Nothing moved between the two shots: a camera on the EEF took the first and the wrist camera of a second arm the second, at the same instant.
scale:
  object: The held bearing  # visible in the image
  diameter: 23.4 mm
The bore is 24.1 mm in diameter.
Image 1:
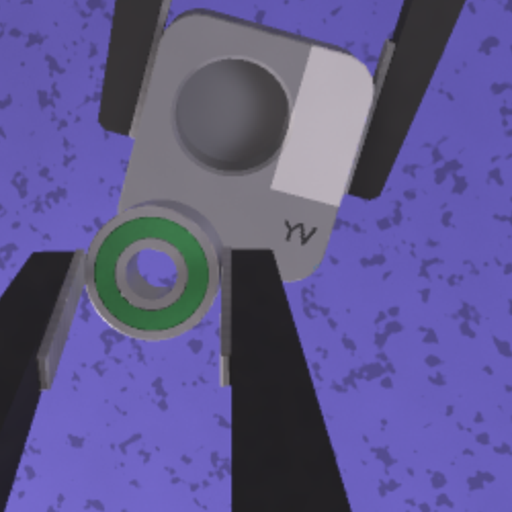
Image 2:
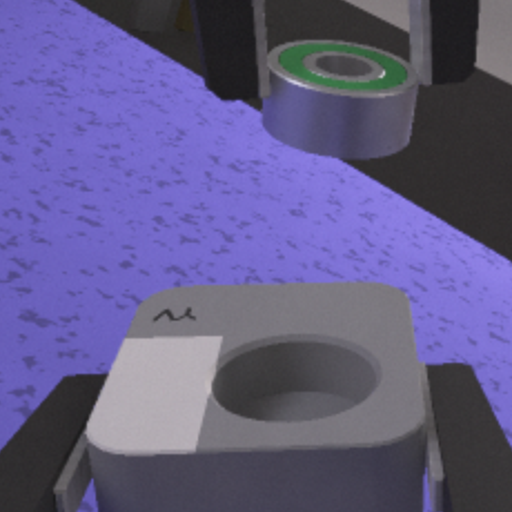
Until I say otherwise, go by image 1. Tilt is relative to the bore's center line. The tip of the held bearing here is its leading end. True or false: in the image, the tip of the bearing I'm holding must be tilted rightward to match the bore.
False
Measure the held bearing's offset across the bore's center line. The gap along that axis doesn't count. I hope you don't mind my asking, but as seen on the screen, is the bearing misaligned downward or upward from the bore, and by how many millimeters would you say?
Downward, 21.1 mm
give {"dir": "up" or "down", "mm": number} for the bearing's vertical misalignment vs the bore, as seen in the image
{"dir": "down", "mm": 21.1}
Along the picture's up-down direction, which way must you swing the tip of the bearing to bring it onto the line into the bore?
Upward
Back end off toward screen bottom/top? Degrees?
Toward screen top, 9°
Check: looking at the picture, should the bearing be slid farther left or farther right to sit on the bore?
Farther right
